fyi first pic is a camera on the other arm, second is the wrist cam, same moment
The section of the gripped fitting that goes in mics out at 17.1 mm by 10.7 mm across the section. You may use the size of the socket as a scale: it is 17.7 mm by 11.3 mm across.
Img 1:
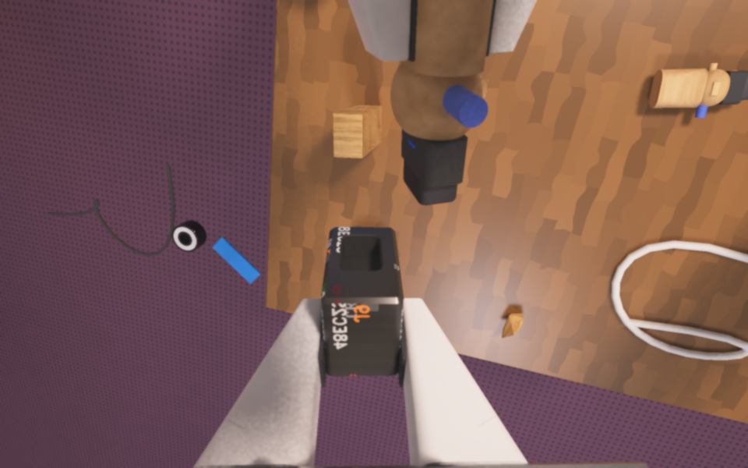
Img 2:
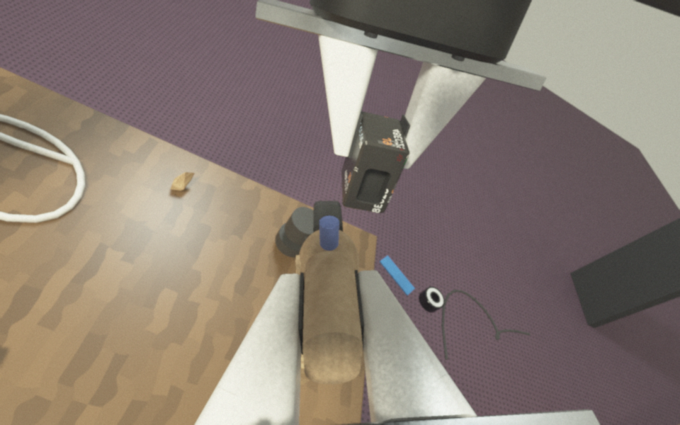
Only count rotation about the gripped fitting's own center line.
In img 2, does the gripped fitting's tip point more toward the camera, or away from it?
Away

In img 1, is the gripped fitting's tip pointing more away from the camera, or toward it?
Away

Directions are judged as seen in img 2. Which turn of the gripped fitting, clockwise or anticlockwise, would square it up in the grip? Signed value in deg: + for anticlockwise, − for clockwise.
2

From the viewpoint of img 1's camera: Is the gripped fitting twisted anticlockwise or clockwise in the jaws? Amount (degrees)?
2° clockwise
